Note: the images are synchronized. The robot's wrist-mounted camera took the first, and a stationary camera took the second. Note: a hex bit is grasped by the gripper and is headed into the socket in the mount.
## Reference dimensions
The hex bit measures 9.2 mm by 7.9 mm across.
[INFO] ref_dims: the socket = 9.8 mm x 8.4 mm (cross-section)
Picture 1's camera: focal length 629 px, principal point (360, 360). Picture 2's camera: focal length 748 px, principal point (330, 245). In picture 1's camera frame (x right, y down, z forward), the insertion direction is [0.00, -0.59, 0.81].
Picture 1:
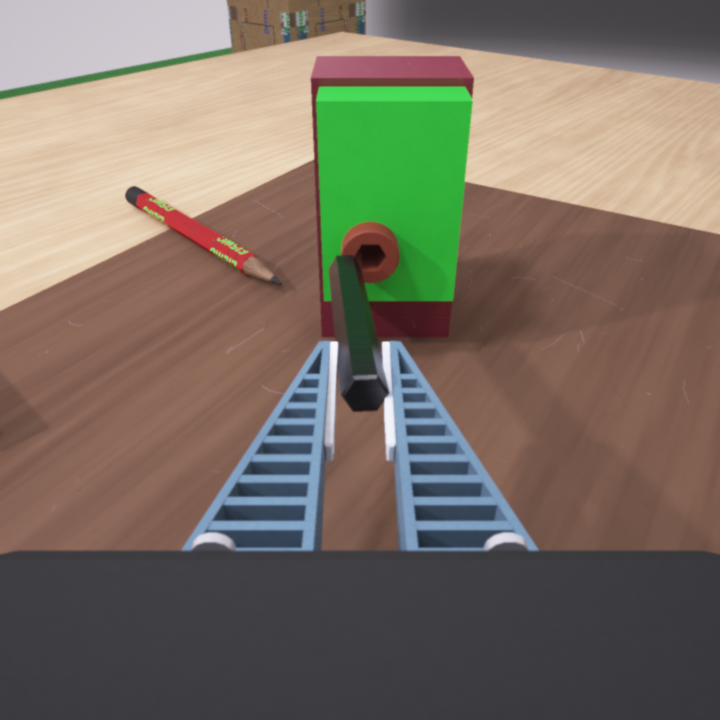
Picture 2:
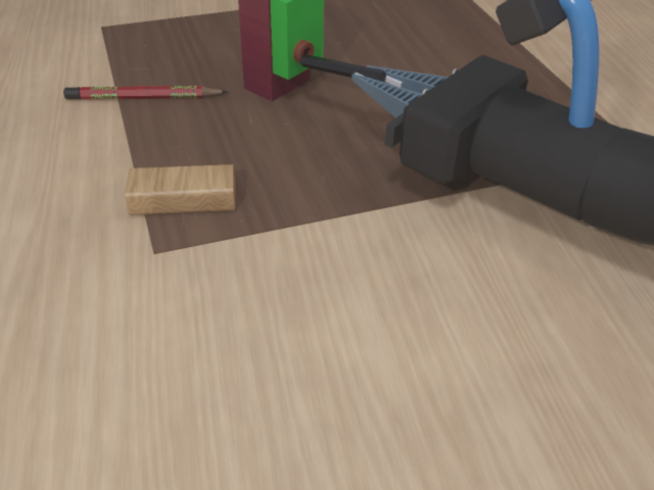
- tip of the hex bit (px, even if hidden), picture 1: (344, 268)
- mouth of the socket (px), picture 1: (370, 258)
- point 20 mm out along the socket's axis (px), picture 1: (371, 293)
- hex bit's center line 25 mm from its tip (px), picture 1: (350, 303)
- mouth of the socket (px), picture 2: (307, 53)
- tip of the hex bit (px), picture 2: (303, 60)
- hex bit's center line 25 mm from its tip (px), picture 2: (332, 66)
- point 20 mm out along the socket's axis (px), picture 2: (328, 62)
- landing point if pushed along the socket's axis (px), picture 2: (300, 59)
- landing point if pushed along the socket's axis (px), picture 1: (344, 263)

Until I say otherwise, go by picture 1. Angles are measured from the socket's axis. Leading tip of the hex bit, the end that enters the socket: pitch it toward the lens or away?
Toward the lens

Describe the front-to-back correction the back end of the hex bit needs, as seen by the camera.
Leaning away from the camera

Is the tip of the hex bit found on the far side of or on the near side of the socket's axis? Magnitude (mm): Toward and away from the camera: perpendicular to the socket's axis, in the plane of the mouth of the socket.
1.6 mm to the far side

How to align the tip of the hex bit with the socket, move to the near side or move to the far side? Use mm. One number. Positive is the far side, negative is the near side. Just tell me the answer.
-1.6

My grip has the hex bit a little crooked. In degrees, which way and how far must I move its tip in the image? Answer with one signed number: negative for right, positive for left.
-4°

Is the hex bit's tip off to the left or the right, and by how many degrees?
The left, 4°

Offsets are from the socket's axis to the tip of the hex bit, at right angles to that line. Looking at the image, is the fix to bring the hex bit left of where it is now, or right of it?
The fix is to bring it right.

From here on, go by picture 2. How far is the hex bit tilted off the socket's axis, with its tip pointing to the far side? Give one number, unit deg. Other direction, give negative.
0
